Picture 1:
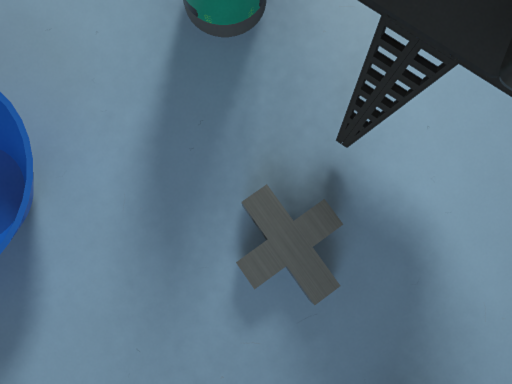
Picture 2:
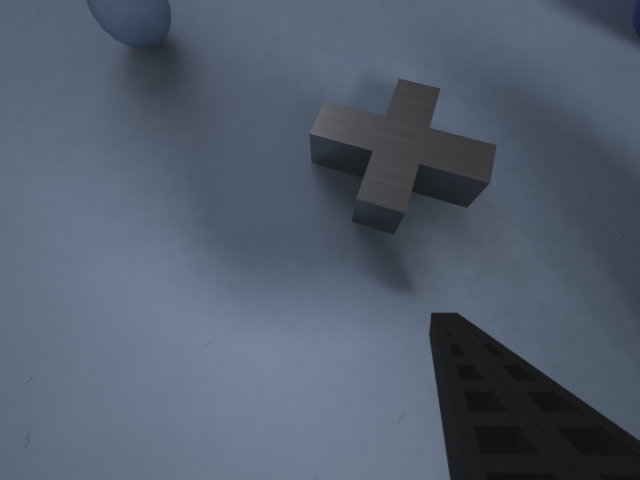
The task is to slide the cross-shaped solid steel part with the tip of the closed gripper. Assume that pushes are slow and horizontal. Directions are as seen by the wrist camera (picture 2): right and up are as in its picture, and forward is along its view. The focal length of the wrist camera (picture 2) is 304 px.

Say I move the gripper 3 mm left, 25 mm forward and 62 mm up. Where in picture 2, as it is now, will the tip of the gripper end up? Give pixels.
(414, 166)

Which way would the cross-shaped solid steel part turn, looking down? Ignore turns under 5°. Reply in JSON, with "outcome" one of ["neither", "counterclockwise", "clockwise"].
{"outcome": "neither"}
